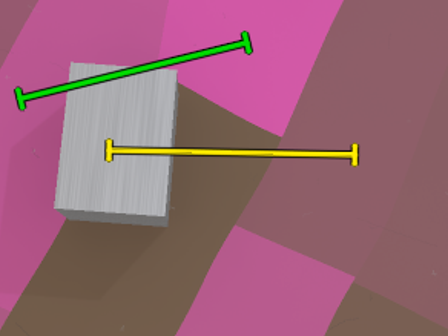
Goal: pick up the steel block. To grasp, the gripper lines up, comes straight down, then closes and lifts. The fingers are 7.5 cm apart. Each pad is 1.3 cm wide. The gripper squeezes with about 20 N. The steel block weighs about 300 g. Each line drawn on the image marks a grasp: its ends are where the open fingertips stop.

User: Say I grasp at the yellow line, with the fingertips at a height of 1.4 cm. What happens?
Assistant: A finger hits the steel block on the way in.
